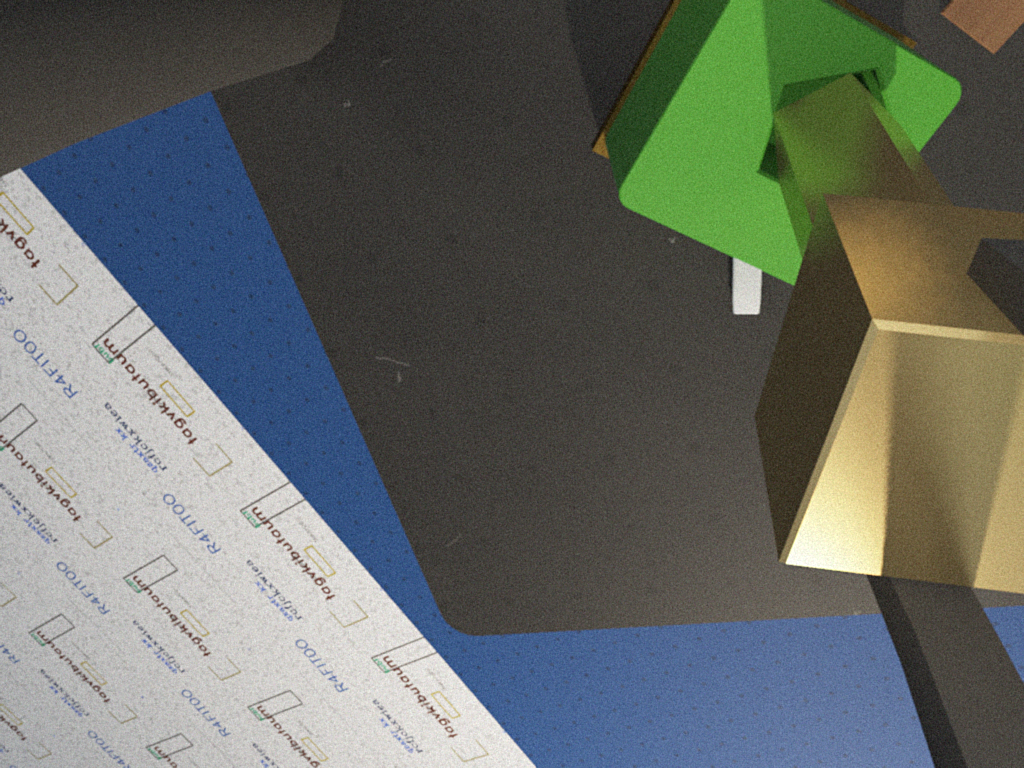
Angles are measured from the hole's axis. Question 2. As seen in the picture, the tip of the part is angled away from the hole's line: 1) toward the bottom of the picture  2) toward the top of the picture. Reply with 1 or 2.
2
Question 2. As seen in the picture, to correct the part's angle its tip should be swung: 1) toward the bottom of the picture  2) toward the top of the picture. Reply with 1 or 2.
1
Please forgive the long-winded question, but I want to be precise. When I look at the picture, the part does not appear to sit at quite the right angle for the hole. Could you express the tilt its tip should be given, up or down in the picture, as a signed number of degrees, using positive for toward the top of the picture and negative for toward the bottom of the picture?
-2.1°
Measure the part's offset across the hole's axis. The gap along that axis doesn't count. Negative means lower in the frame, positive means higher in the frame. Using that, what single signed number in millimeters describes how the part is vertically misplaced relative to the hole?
+1.8 mm
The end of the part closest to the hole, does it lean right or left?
It leans right.
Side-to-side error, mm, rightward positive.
-1.7 mm
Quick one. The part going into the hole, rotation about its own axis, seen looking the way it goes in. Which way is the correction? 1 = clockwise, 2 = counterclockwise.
1
